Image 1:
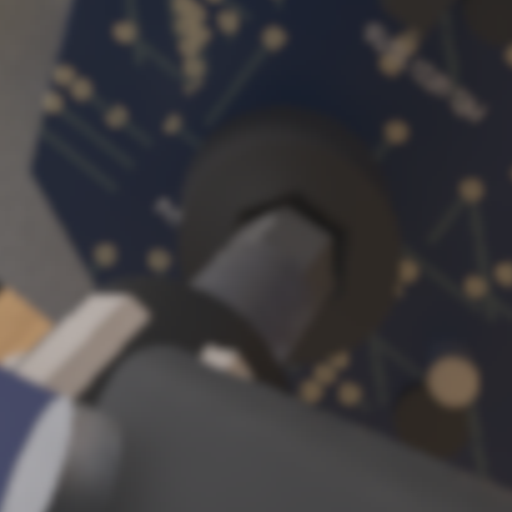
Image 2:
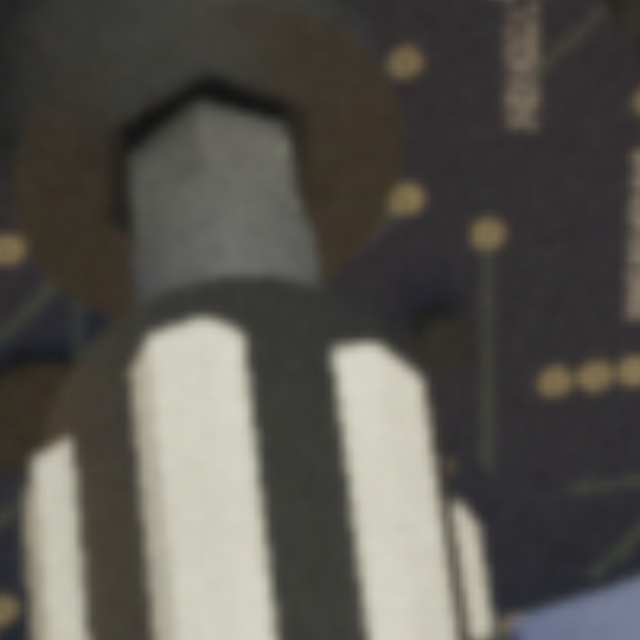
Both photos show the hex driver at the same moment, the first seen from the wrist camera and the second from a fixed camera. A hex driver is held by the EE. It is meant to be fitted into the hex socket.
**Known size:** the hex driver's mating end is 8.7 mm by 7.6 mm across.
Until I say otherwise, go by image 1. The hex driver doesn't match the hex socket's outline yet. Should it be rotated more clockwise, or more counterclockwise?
It should be rotated more clockwise.
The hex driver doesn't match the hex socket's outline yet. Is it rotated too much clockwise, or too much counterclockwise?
It's rotated too much counterclockwise.
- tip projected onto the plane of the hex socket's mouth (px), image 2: [210, 165]
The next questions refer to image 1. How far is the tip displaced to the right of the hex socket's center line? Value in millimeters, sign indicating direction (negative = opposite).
0.0
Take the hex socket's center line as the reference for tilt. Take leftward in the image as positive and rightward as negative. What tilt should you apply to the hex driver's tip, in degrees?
15°
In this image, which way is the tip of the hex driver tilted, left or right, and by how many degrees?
Right, 15 degrees
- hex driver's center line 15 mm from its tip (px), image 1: [242, 316]
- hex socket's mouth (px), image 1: [289, 253]
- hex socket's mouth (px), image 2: [208, 166]
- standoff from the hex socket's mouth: 1.1 mm
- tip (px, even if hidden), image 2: [214, 178]
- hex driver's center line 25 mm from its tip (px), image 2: [236, 382]
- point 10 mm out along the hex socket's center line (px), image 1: [291, 296]
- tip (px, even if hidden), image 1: [289, 256]
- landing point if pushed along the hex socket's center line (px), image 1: [289, 252]
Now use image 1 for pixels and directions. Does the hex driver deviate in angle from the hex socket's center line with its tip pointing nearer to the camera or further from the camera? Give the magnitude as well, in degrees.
1° further
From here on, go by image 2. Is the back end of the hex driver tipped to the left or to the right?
left
